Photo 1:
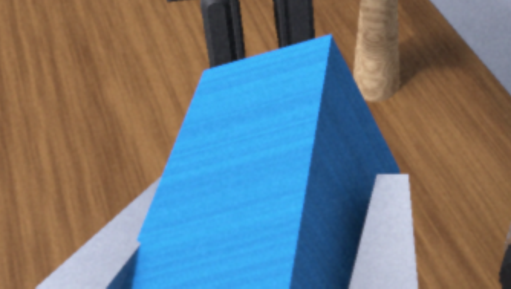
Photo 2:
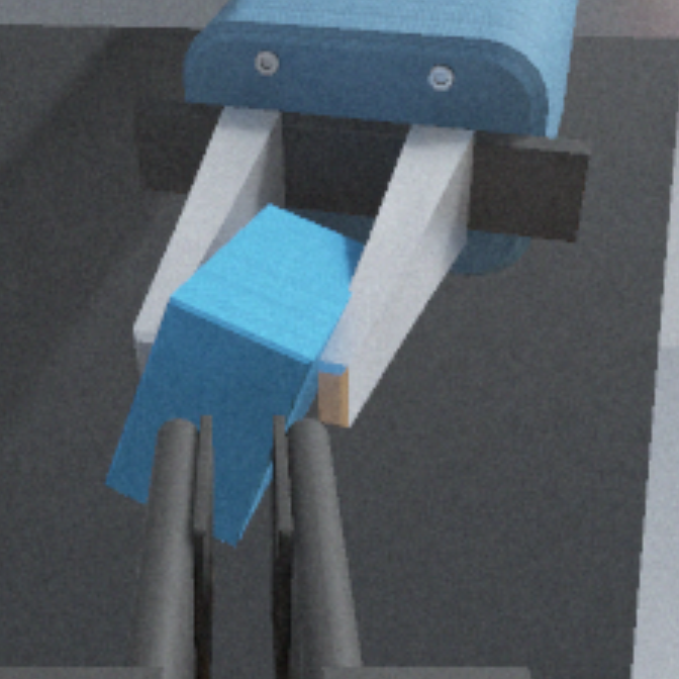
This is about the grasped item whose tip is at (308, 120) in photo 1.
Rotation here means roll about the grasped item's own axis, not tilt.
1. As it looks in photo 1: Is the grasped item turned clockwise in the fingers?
no
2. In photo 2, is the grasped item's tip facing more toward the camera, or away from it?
toward
